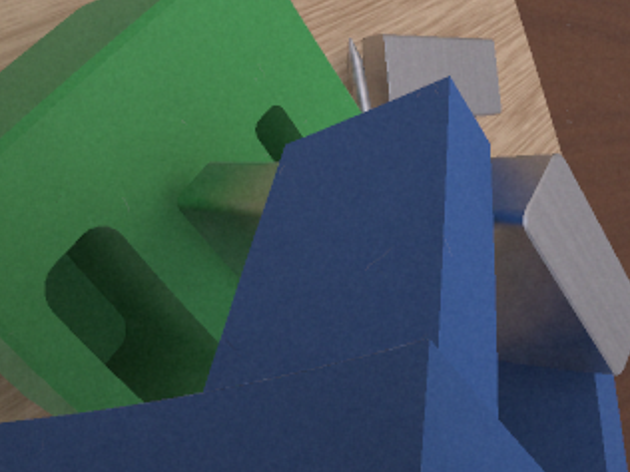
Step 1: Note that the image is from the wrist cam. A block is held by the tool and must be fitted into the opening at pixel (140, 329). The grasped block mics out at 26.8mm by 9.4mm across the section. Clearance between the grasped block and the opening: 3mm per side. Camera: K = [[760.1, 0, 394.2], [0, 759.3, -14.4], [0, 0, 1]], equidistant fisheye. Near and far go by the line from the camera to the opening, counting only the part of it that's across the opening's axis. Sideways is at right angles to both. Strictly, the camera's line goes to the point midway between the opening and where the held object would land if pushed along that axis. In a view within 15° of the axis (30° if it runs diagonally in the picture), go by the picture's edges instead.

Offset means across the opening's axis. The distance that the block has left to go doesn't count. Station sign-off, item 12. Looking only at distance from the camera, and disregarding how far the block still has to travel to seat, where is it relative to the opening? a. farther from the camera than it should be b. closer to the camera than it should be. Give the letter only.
a

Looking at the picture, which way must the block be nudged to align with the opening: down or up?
Down

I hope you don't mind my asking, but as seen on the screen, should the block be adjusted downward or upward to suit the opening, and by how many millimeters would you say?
Downward, 15.9 mm

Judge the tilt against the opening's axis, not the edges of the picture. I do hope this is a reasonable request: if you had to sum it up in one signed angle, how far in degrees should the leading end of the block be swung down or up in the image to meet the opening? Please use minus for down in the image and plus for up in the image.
-2°

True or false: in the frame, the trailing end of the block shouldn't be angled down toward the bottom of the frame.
True
